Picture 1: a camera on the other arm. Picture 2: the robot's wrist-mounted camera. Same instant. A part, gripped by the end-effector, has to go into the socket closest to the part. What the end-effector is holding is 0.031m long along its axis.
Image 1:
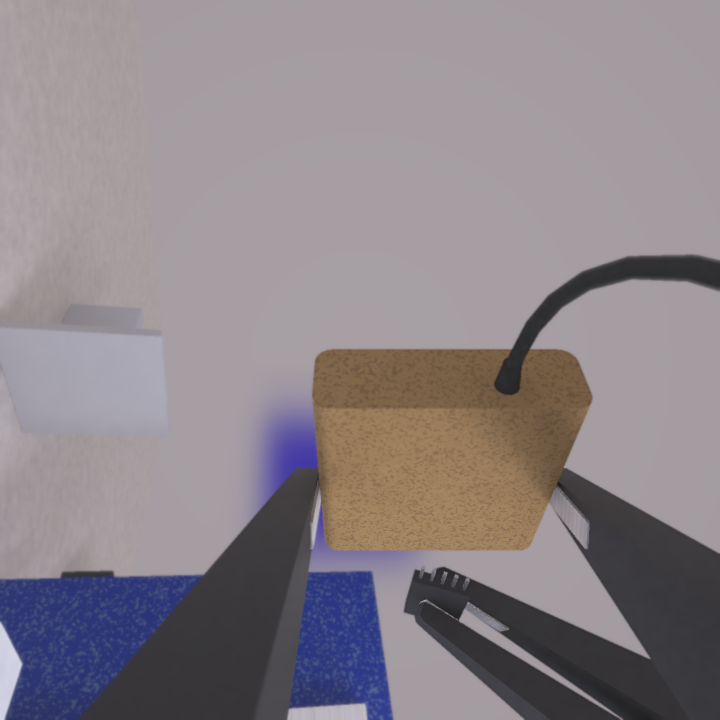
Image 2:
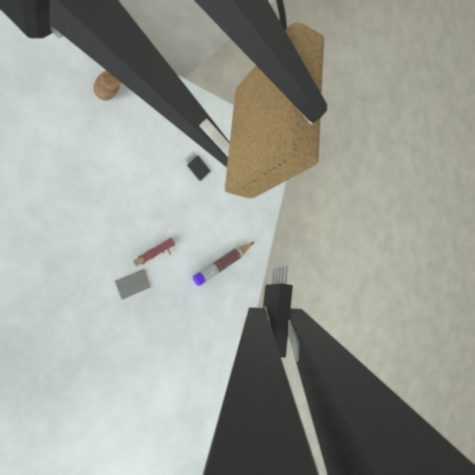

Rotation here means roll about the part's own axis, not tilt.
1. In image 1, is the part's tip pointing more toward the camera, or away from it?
toward
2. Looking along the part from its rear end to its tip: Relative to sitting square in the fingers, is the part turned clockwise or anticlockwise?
clockwise
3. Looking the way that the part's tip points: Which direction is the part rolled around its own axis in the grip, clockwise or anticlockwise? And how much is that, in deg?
clockwise, 11°
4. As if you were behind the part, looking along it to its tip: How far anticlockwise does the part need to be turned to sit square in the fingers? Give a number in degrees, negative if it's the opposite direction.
11
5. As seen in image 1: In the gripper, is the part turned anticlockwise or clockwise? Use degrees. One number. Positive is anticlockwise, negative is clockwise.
11
